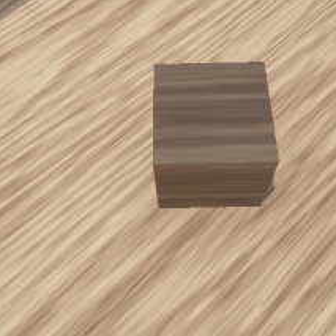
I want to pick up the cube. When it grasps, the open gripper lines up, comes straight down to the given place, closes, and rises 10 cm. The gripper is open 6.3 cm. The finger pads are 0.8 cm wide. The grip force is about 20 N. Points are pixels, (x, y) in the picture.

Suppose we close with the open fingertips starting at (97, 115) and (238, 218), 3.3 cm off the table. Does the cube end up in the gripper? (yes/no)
no
